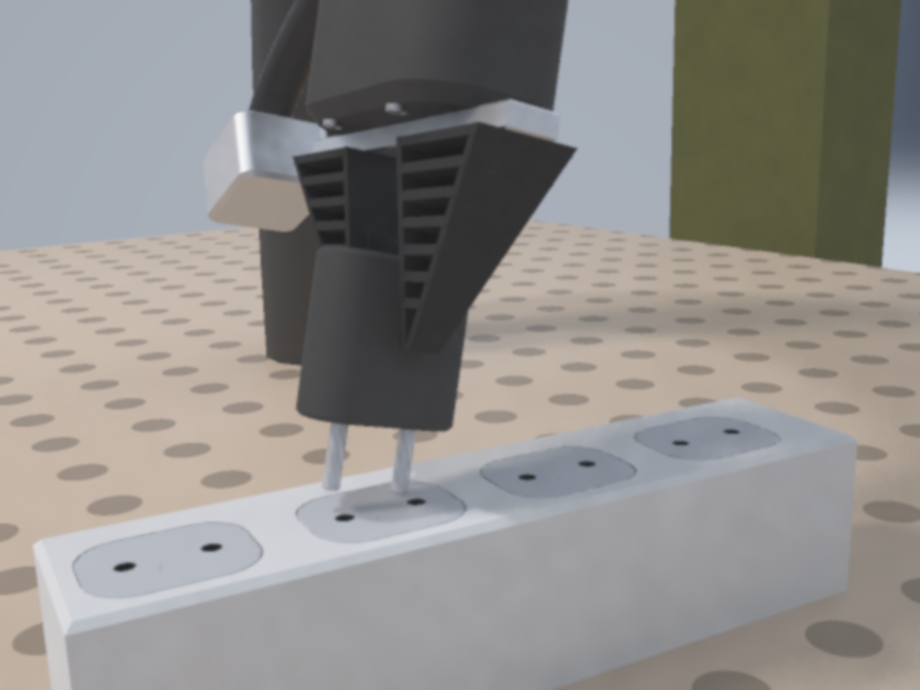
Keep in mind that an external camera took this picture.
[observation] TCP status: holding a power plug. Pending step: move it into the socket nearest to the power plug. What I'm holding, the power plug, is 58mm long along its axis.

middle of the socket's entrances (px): [381, 509]
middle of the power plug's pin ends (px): [365, 491]
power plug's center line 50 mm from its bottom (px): [392, 290]
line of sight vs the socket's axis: 68 deg
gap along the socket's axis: 3.0 mm
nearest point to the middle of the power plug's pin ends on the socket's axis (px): [380, 498]
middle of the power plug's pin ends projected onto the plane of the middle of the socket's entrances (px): [366, 502]
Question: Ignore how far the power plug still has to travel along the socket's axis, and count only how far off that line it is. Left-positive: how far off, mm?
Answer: 3.6 mm
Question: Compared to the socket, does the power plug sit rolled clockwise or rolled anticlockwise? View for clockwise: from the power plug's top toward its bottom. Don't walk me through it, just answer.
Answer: anticlockwise
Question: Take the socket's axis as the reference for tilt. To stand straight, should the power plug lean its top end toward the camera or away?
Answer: toward
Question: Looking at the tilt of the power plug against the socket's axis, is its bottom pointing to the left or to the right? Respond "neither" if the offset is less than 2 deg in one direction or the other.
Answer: left
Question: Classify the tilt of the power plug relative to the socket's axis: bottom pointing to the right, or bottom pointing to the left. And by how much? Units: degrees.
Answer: left, 10 deg
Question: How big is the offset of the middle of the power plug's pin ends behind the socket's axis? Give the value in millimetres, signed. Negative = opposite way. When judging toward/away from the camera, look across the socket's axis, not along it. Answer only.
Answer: 5.3
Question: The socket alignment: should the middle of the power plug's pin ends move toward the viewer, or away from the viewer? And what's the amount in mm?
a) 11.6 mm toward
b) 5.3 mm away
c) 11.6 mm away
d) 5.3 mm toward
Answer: d
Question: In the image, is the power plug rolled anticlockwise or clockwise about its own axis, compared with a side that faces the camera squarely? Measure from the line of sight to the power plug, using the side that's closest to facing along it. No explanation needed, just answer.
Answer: anticlockwise
